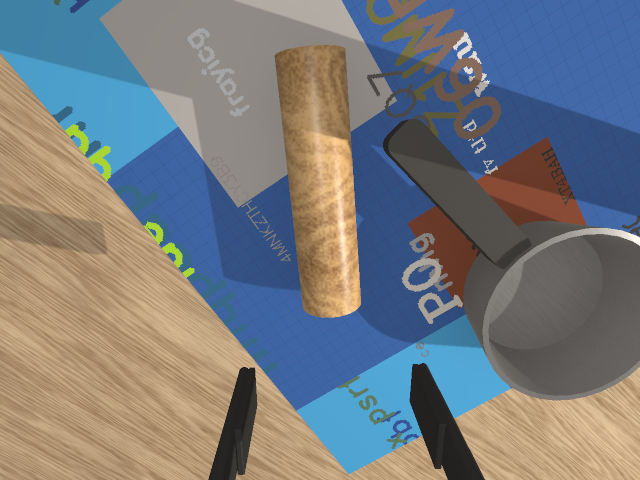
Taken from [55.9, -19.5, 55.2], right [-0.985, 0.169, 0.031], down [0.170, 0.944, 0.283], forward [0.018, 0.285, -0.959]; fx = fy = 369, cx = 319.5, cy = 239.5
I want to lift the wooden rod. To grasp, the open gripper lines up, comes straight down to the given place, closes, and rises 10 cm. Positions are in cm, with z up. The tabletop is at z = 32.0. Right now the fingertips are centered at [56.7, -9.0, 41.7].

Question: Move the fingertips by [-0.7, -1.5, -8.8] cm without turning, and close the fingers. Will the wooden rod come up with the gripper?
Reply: Yes

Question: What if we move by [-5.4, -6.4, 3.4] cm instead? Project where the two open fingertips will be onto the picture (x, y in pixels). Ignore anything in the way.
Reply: [373, 250] and [600, 247]

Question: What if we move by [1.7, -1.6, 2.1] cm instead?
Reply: [194, 395] and [376, 391]

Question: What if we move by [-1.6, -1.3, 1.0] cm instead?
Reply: [285, 368] and [453, 364]

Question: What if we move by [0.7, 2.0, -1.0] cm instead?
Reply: [253, 409] and [393, 405]
